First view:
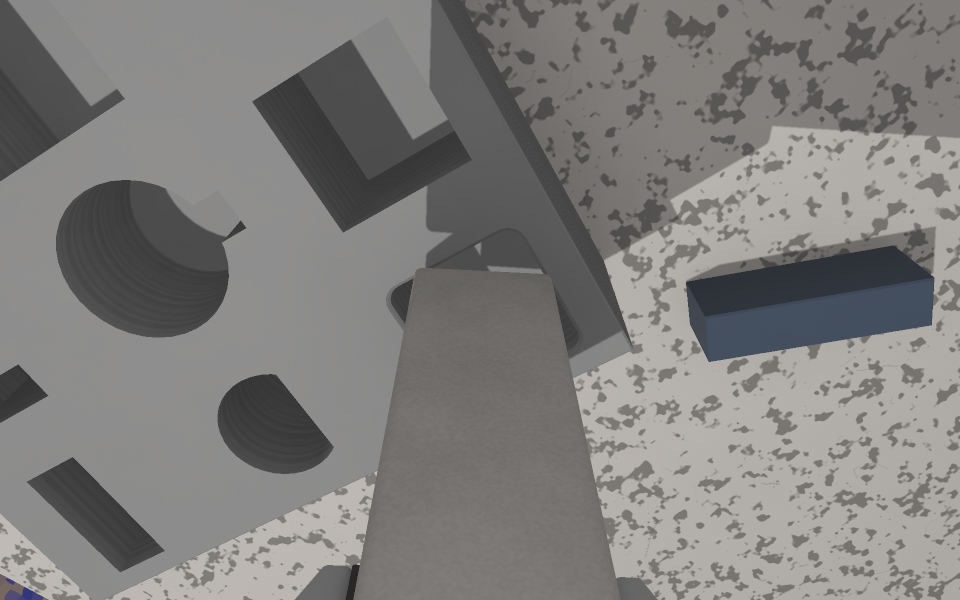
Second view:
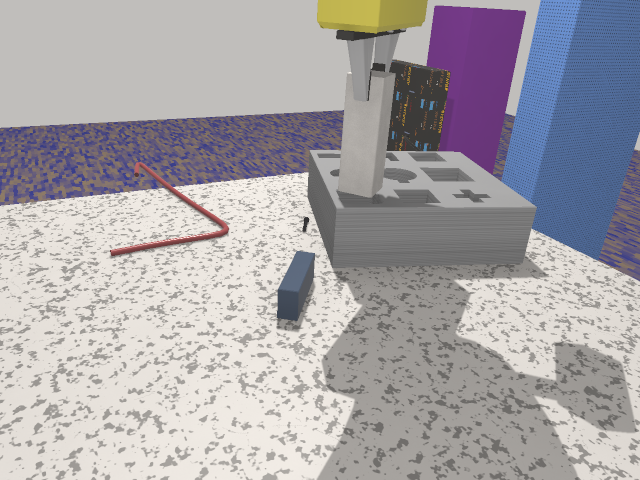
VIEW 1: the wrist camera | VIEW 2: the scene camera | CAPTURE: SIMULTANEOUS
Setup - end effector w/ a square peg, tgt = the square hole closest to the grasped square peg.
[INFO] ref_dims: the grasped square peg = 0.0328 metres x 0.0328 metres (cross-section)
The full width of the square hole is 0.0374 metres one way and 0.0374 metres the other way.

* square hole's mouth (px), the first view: x=485, y=320
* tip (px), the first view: x=479, y=332
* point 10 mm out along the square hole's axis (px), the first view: x=485, y=339
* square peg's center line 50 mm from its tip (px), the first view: x=480, y=456
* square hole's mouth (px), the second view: x=359, y=196
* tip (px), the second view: x=360, y=188
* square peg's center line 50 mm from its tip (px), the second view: x=365, y=135
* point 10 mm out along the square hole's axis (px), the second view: x=360, y=185
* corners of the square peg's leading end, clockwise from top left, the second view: x=337, y=190, x=350, y=180, x=382, y=187, x=371, y=198
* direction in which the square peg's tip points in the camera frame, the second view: [-0.06, 0.89, 0.44]
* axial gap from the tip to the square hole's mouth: 6.7 mm
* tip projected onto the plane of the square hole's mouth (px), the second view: x=359, y=195
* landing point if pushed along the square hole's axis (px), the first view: x=480, y=319

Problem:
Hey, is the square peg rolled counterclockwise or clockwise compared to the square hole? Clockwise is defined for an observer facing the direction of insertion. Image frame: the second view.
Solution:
clockwise

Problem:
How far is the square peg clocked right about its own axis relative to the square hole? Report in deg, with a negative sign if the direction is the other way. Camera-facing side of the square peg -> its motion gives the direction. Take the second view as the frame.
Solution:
-33

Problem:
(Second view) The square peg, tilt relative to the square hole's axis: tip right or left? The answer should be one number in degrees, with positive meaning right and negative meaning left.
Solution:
0

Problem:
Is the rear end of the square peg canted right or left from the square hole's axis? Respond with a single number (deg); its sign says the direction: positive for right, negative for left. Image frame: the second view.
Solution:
0

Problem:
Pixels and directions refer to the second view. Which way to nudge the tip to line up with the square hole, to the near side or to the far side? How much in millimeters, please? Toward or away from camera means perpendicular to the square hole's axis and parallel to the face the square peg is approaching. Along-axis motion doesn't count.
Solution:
near side, 1.2 mm

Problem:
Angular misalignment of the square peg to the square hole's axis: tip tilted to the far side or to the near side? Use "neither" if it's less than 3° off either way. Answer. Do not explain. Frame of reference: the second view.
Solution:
neither

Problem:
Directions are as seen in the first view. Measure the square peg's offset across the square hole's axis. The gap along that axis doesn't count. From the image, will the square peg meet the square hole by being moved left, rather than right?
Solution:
No

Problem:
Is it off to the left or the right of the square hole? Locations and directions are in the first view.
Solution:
left
